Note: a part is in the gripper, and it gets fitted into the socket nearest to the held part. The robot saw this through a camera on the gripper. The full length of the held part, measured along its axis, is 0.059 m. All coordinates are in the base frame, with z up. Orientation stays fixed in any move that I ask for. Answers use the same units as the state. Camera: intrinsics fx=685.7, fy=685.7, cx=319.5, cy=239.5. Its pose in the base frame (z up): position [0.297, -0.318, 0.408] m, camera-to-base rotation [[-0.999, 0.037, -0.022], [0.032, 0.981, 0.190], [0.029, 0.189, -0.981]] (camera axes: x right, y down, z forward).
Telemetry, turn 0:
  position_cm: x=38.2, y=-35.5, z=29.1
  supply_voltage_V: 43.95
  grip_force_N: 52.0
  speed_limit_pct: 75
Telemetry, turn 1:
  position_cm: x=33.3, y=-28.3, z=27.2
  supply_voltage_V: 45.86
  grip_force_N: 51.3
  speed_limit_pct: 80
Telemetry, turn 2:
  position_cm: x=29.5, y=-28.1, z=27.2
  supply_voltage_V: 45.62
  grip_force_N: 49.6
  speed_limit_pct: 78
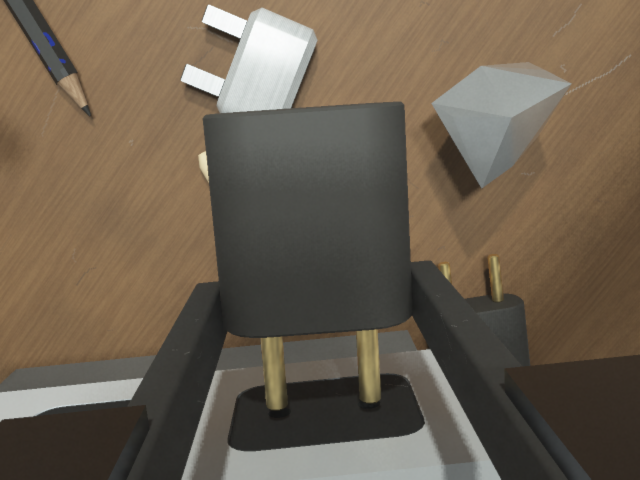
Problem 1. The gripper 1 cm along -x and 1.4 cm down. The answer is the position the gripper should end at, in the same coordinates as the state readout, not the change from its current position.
x=28.5, y=-28.1, z=25.8
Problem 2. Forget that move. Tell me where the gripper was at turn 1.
x=33.3, y=-28.3, z=27.2
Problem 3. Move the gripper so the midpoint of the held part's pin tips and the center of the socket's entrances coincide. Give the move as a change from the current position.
x=0.0, y=0.3, z=-0.5
